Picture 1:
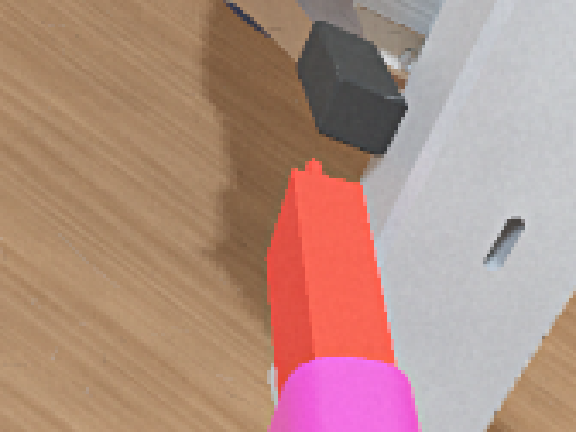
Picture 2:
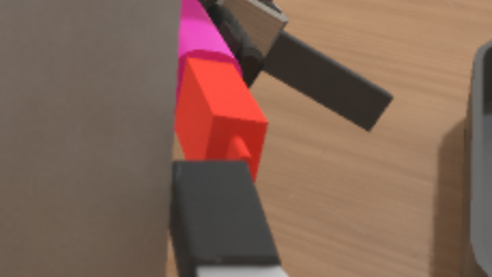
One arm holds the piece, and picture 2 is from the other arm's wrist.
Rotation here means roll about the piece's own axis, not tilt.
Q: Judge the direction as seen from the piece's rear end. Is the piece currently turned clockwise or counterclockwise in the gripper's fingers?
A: Clockwise

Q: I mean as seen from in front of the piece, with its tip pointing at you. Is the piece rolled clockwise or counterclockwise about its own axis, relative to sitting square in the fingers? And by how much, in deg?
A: Counterclockwise, 21.5 deg

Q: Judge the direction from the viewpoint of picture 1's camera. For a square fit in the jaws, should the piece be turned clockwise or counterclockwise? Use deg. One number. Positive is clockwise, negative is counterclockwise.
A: -21.5
